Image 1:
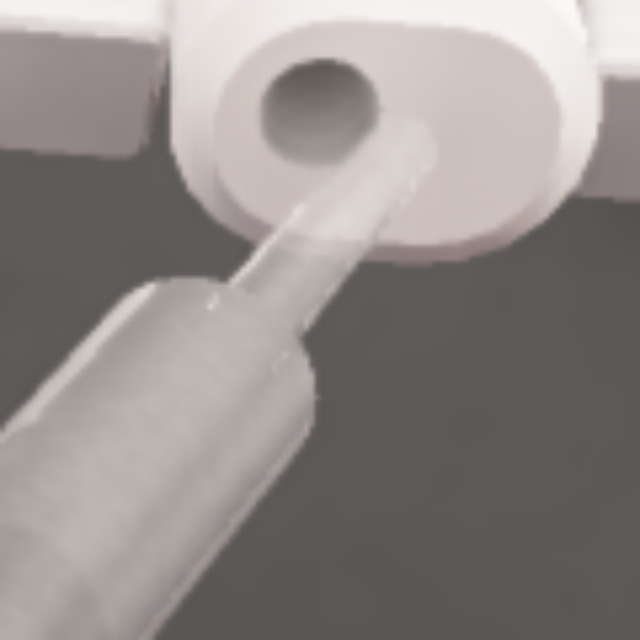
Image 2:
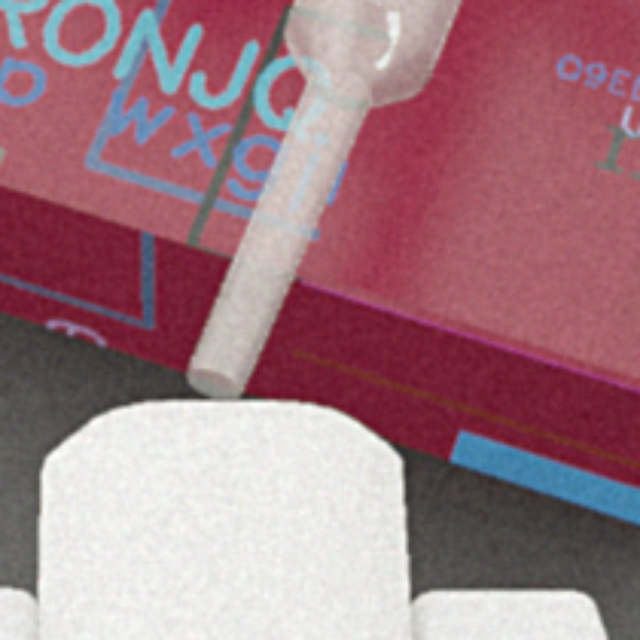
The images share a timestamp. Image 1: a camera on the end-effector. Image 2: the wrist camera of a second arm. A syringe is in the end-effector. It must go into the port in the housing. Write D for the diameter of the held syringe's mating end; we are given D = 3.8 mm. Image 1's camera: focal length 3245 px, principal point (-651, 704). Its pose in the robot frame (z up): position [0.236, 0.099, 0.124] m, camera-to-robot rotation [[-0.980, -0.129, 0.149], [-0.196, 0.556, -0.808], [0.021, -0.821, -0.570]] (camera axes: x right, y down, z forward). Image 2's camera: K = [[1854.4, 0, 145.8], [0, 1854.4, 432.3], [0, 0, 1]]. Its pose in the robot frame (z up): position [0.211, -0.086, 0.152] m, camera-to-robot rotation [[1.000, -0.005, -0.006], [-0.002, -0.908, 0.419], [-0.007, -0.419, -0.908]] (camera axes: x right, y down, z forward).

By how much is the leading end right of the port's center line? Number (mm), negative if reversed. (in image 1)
+3.3
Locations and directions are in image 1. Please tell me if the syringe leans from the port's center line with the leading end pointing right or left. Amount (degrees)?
Right, 21 degrees
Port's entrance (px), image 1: (318, 113)
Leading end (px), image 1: (401, 147)
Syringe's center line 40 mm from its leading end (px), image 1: (45, 568)
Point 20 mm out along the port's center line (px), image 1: (341, 309)
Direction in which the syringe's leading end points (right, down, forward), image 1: [0.54, -0.50, 0.67]
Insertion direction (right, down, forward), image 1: [0.20, -0.55, 0.81]
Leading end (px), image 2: (213, 384)
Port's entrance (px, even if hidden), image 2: (279, 439)
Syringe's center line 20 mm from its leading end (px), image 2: (333, 105)
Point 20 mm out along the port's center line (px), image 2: (269, 123)
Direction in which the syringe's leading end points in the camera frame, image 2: [-0.37, 0.83, -0.42]
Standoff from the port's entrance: 3.2 mm
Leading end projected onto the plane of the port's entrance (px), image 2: (214, 439)
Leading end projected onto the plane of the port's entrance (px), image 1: (397, 119)
